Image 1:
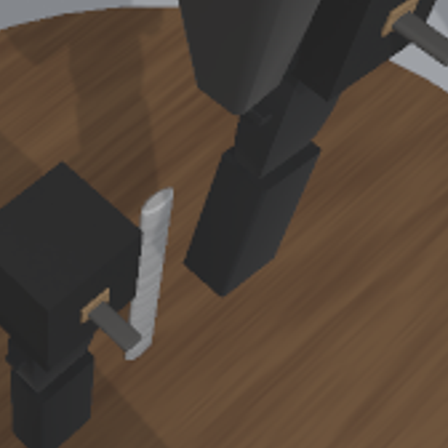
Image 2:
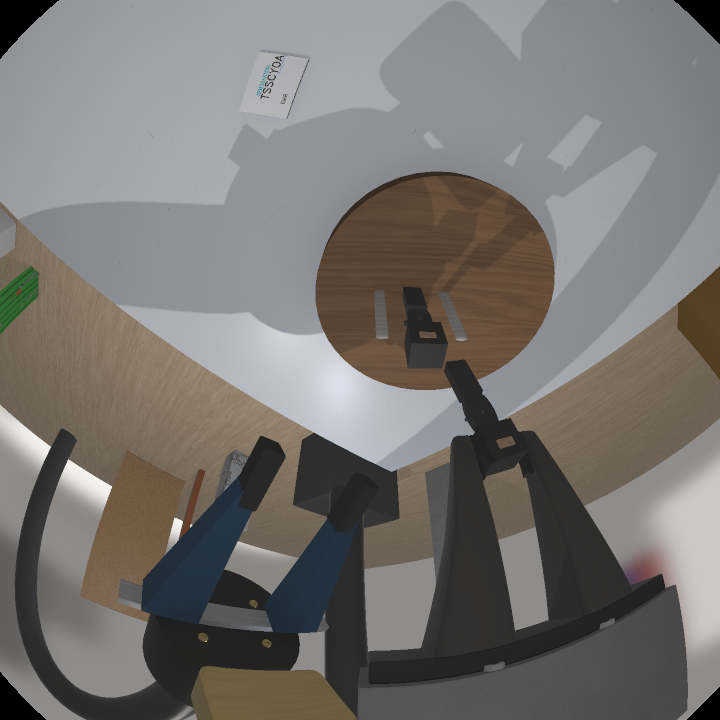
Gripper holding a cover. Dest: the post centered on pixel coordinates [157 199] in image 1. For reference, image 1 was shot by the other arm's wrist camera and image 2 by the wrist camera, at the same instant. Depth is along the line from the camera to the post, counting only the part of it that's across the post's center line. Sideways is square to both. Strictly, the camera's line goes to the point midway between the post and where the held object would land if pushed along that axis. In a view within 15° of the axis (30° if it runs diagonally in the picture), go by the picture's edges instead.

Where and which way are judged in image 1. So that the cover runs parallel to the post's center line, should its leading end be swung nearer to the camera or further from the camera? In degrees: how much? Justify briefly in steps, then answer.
Leading end at [228, 261]
30 mm back along its center line: [304, 71]
If it were straight, that would be at [264, 98]
The difference has a component of 36.6 px further from the camera
At about 8.39 px/mm, that's 36.6 / 8.39 = 4.4 mm
Its tail end leans asin(4.4 / 30) = 8° that way, so its leading end points nearer to the camera
=> 8 deg further

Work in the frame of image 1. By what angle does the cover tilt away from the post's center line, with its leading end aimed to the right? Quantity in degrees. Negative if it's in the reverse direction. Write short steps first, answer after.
Leading end at [228, 261]
30 mm back along its center line: [304, 71]
If it were straight, that would be at [264, 98]
The difference has a component of 35.9 px to the right
At about 10.9 px/mm, that's 35.9 / 10.9 = 3.3 mm
Its tail end leans asin(3.3 / 30) = 6° that way, so its leading end points to the left
=> -6

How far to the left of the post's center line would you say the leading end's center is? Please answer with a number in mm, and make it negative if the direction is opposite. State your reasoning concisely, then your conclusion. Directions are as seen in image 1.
Leading end at [228, 261], post at [157, 199]
Gap along the axis ≈ 2.7 mm
Pushed straight on, it lands at [225, 273]
Its miss has a component of 79.7 px to the right
Scale that way ≈ 8.87 px/mm
Offset = 79.7 / 8.87 = 9.0 mm
=> -9.0

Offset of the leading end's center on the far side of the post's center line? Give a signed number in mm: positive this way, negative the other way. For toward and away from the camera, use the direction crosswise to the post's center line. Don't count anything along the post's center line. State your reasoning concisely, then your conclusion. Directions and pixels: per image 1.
Image 1: leading end at [228, 261], post at [157, 199]
Image 2: leading end at [454, 365], post at [462, 339]
Let g be the gap along the axis, d the offset away from image 1's camera, and s the offset to the right in image 1
s ≈ 9.0 mm
In image 1 it looks -5.7 mm out along the axis: 0.54 g + 0.84 d - 0.04 s = -5.7
In image 2 it looks 9.0 mm out along the axis: 0.66 g - 0.07 d + 0.75 s = 9.0
Solving: g = 2.6 mm, d = -8.0 mm
=> -8.0
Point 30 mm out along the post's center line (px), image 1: [179, 35]
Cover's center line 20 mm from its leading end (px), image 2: [473, 399]
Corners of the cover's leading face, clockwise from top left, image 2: [445, 361], [465, 358], [461, 368], [443, 371]
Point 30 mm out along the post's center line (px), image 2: [481, 394]
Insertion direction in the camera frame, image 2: [0.00, -0.68, 0.73]
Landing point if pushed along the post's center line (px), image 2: [452, 360]

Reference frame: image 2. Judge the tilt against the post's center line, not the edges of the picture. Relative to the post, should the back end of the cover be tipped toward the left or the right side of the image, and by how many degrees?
Toward the left side, 9 degrees

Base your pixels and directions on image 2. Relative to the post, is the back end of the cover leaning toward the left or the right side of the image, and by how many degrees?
Toward the right side, 9 degrees

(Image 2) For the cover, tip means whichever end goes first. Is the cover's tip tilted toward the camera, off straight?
Yes.

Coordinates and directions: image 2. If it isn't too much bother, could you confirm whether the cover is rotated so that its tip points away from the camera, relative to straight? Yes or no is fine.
No
